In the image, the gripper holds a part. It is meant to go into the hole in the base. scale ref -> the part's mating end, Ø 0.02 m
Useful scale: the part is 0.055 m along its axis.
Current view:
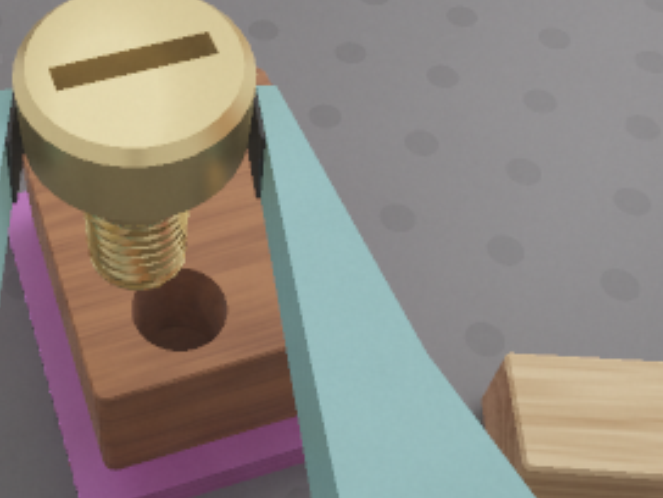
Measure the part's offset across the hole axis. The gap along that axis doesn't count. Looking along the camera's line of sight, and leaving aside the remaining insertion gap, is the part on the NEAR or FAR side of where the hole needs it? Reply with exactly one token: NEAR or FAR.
NEAR
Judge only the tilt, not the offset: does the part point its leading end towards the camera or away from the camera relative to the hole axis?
Away
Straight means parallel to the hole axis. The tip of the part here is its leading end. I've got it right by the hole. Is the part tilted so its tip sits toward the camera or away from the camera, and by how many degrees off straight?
Tip away from the camera, 2°
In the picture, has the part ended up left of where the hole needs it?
Yes
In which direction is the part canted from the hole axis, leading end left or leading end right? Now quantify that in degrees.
Left, 1°
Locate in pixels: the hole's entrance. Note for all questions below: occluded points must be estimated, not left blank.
[179, 308]
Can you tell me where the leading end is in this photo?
[137, 249]
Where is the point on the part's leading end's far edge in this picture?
[136, 212]
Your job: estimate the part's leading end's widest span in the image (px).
90 px
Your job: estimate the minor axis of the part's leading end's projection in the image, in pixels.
77 px
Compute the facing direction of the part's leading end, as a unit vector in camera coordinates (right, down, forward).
[0.02, 0.59, 0.81]
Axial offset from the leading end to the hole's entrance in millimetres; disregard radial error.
25 mm
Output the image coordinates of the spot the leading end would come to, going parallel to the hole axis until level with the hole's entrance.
[140, 314]
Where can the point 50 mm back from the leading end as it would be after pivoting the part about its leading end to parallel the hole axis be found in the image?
[126, 73]
